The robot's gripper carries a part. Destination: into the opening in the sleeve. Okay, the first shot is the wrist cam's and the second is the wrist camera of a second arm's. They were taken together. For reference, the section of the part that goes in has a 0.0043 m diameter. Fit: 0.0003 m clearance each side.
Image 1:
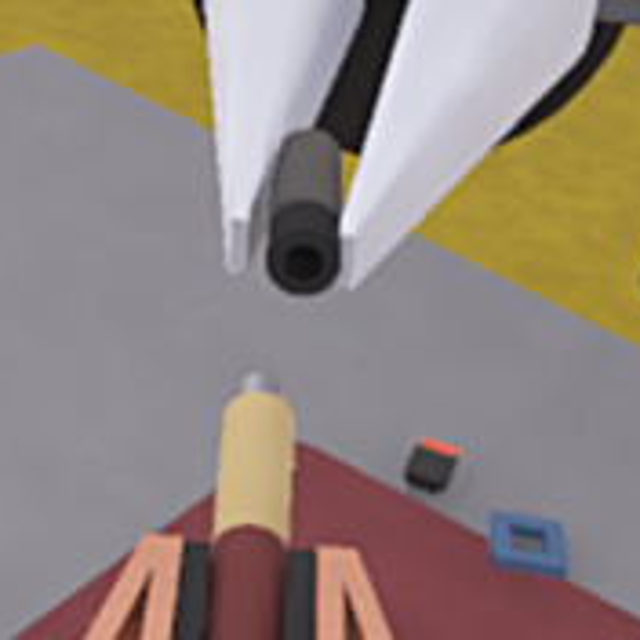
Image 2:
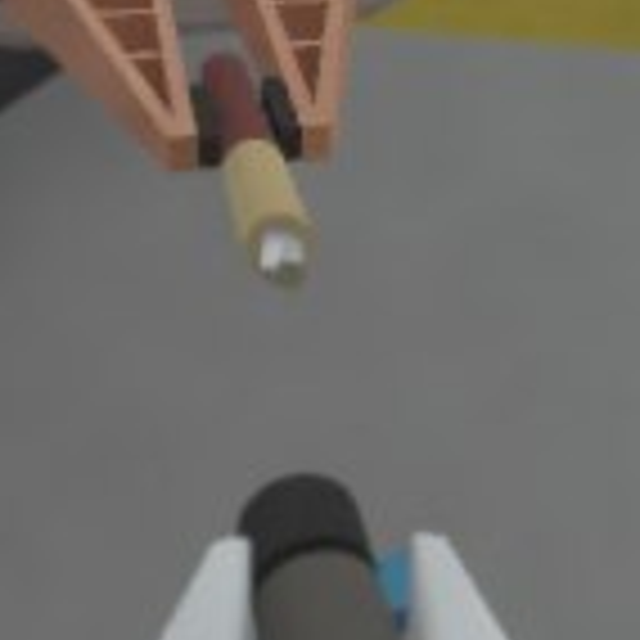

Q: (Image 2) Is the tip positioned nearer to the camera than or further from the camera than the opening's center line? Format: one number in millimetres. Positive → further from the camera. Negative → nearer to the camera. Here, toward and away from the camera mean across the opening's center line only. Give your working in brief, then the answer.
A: Image 2: tip at (288, 275), opening at (298, 525)
Image 1: tip at (261, 384), opening at (303, 263)
Let g be the gap along the axis, d the offset away from image 2's camera, and s the offset to the right in image 2
s ≈ 4.6 mm
In image 2 it looks 21.2 mm out along the axis: 0.62 g - 0.78 d + 0.03 s = 21.2
In image 1 it looks 11.6 mm out along the axis: 0.51 g + 0.83 d - 0.22 s = 11.6
Solving: g = 29.9 mm, d = -3.2 mm
Answer: -3.2
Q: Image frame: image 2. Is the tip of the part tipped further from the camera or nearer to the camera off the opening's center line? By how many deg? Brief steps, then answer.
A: Tip at (288, 275)
50 mm back along its center line: (227, 85)
If it were straight, that would be at (227, 85)
The difference has a component of 0.0 px nearer to the camera
At about 7.75 px/mm, that's 0.0 / 7.75 = 0.0 mm
Its tail end leans asin(0.0 / 50) = 0° that way
Answer: 0°
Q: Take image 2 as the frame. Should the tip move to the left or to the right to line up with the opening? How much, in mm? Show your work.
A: Tip at (288, 275), opening at (298, 525)
Gap along the axis ≈ 29.9 mm
Pushed straight in, it lands at (351, 472)
Its miss has a component of 65.2 px to the right
Scale that way ≈ 14.23 px/mm
Offset = 65.2 / 14.23 = 4.6 mm
Answer: left, 4.6 mm
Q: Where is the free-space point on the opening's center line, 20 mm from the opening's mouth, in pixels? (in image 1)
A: (299, 362)
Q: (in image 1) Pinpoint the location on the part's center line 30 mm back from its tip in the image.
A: (246, 597)
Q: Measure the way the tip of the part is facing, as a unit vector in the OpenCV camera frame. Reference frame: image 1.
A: [0.05, -0.67, 0.74]
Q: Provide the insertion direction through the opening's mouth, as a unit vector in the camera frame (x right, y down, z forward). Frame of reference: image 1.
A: [0.05, -0.67, 0.74]
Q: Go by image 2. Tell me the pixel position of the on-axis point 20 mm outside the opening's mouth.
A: (261, 377)
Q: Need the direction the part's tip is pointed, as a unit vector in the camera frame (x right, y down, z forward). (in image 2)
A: [0.17, 0.39, -0.90]
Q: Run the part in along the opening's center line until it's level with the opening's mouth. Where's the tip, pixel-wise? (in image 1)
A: (272, 230)
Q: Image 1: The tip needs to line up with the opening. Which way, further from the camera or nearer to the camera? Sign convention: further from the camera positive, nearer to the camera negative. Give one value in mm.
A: 4.1
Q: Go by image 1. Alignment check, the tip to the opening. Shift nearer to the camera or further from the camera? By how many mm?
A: further, 4.1 mm
